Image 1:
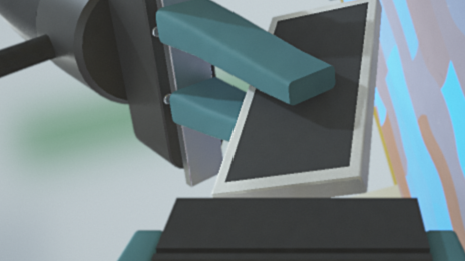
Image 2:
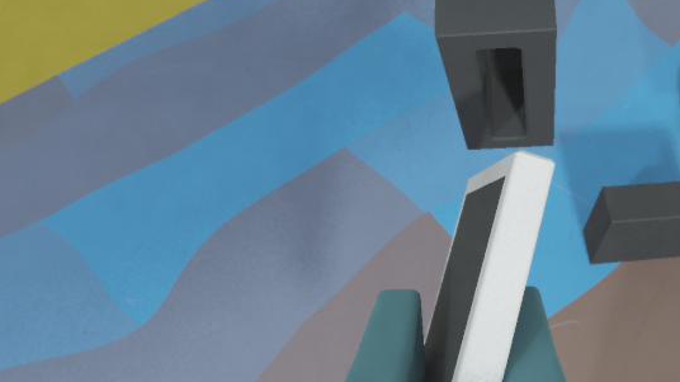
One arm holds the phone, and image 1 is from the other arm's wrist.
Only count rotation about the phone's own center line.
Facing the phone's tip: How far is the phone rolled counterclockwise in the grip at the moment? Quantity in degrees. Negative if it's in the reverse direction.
13
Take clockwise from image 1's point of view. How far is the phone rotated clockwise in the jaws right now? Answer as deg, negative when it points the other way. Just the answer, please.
-13
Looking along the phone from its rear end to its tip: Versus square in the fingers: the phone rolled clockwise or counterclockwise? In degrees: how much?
Clockwise, 13°
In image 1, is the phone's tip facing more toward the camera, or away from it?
Toward
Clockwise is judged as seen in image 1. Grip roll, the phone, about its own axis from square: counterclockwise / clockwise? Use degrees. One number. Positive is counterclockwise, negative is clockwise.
13
